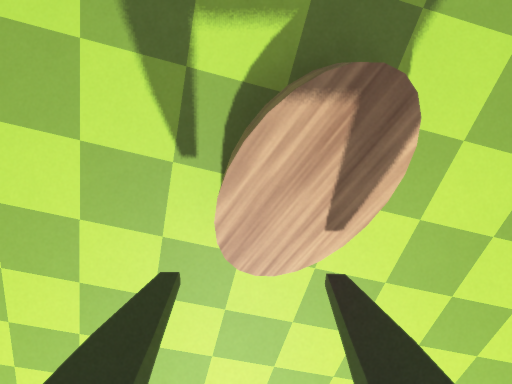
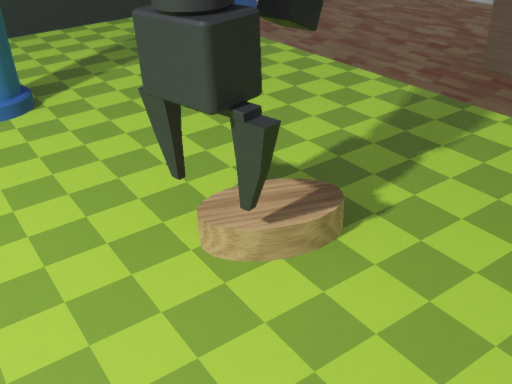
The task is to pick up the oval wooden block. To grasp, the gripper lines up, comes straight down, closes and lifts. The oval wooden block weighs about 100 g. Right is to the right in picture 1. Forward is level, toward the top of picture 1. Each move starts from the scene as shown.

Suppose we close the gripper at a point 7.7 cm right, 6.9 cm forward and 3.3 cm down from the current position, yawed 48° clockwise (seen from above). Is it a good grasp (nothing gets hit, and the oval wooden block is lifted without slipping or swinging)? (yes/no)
no

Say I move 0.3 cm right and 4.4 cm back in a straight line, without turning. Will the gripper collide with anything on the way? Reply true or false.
false

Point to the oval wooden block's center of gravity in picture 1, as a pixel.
[304, 175]

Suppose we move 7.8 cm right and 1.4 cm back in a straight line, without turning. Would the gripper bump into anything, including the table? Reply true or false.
false

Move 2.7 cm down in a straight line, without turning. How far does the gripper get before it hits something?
About 1.8 cm

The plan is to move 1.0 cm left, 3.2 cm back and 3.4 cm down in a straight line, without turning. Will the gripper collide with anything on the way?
No.
